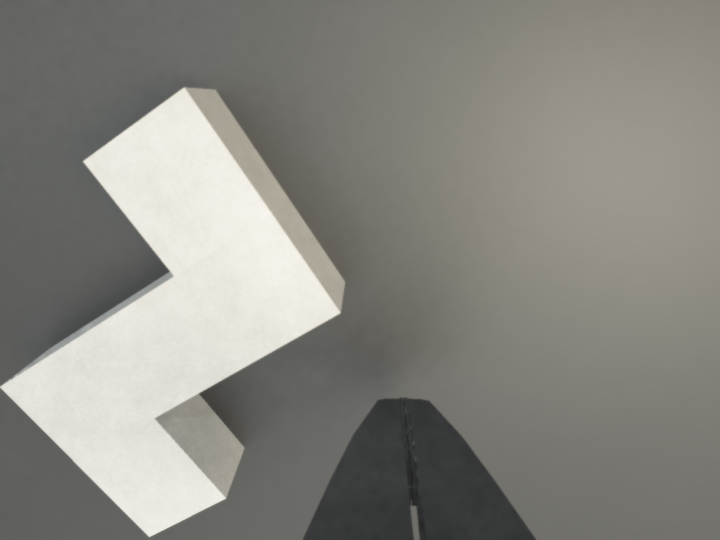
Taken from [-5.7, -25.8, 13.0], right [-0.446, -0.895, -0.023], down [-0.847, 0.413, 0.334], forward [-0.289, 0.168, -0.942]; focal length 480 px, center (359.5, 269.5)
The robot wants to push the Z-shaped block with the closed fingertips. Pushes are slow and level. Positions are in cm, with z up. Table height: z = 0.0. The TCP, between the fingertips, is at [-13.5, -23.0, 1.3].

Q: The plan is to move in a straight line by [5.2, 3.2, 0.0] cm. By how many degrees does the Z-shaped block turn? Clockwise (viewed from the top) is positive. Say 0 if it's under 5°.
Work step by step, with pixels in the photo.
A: The push goes from [402, 405] to [209, 298].
In the photo, it goes mostly left.
The center of mass is at [179, 332]. Projected to the push's height, it's at [176, 335].
The push's line passes above the center of mass.
Pushing left, above the center of mass, turns it counterclockwise.
Answer: -24

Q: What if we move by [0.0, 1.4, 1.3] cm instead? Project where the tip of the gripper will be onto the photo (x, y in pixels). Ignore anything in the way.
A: [357, 454]
